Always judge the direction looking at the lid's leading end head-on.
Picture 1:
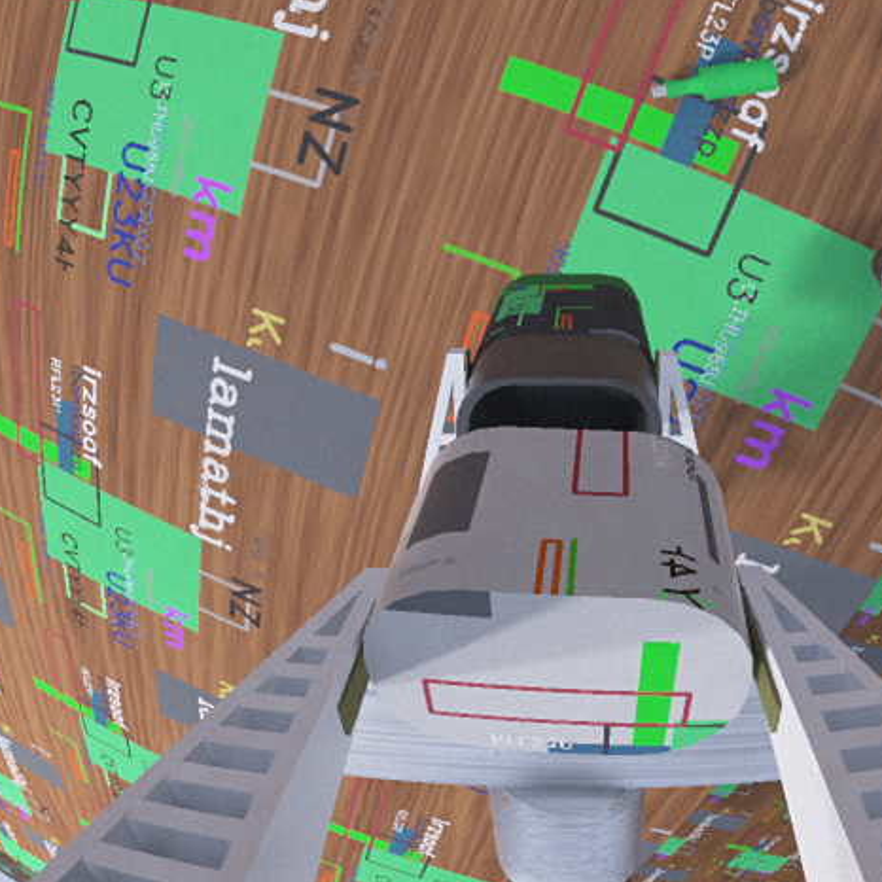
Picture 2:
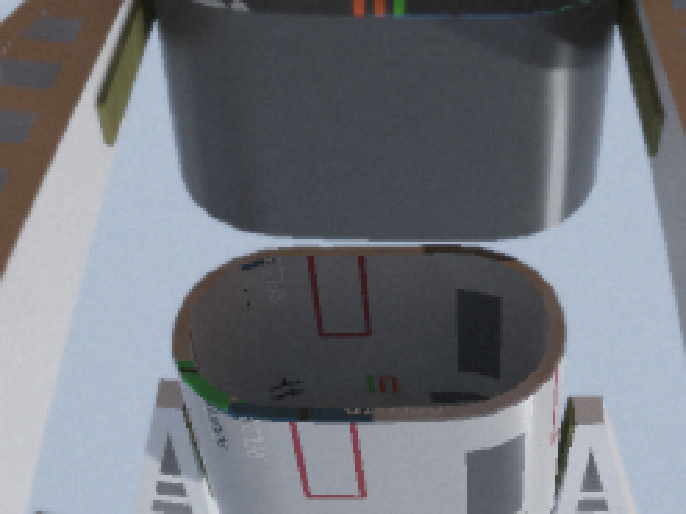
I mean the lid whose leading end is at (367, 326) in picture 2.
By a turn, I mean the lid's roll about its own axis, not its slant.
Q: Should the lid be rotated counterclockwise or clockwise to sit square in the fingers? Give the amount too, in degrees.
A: 2 degrees clockwise
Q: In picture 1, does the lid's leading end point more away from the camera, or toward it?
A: Away
